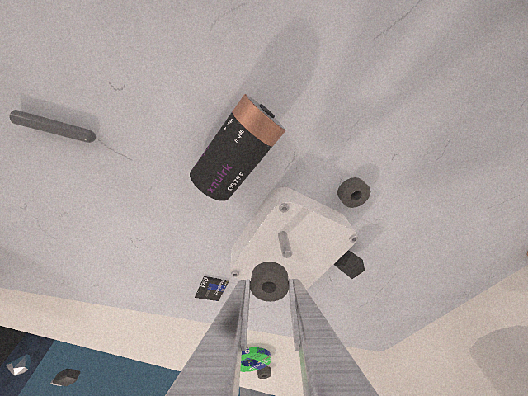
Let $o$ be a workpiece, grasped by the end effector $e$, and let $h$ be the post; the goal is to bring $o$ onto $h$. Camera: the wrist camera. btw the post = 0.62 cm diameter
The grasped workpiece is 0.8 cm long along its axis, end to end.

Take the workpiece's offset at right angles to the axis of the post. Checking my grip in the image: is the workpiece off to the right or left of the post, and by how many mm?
Left, 12 mm

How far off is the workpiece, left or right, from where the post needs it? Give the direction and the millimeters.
12 mm left

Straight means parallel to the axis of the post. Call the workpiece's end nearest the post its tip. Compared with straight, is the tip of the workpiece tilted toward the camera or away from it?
The tip is tilted 11.9° away from the camera.

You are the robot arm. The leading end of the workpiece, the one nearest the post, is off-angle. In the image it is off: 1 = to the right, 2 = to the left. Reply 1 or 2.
1
